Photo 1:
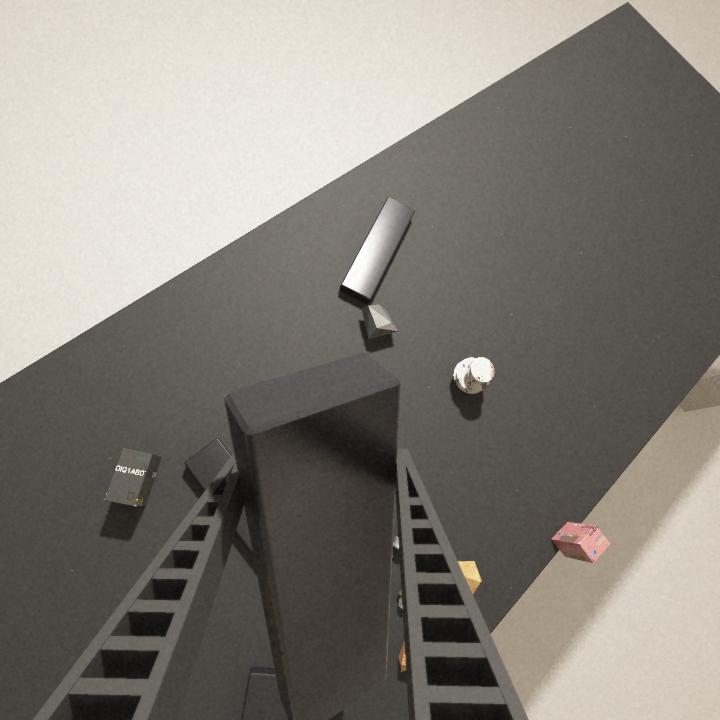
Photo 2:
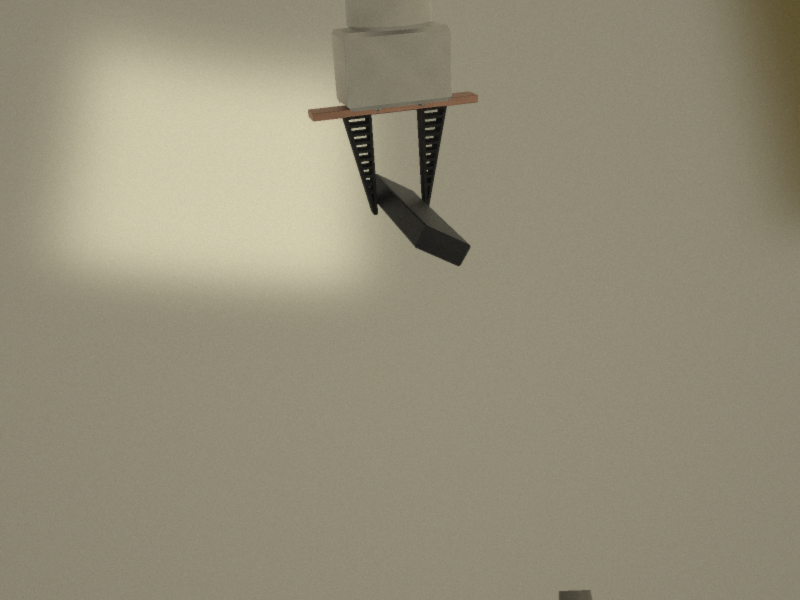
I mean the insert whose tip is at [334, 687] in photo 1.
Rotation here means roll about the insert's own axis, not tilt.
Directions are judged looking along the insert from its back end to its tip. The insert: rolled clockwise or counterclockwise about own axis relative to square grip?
counterclockwise

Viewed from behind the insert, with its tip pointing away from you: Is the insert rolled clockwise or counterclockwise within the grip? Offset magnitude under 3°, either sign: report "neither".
counterclockwise

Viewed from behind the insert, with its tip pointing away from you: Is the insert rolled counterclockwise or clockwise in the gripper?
counterclockwise

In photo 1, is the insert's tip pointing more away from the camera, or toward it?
away

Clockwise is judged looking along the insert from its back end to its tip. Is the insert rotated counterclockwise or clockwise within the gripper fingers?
counterclockwise
